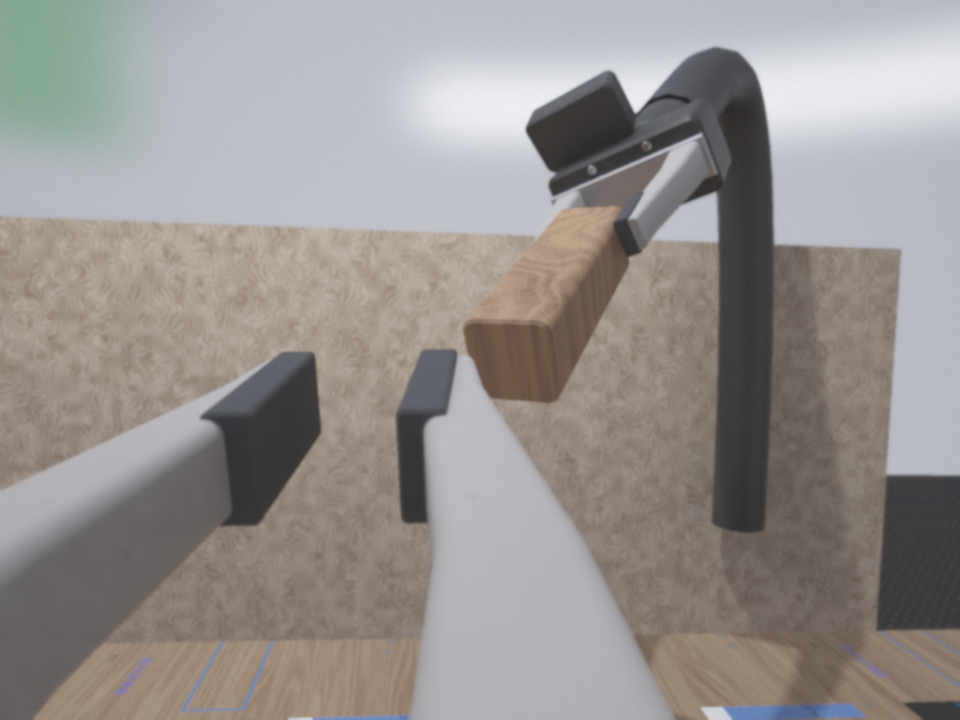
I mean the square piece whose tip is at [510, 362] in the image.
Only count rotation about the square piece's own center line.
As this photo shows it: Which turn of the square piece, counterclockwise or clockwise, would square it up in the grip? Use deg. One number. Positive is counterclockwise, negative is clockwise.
19

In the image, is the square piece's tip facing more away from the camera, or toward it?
toward

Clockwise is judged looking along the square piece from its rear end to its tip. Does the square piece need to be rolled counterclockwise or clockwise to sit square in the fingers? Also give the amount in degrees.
clockwise, 19°

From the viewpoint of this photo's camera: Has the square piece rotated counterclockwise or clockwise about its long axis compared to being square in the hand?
clockwise
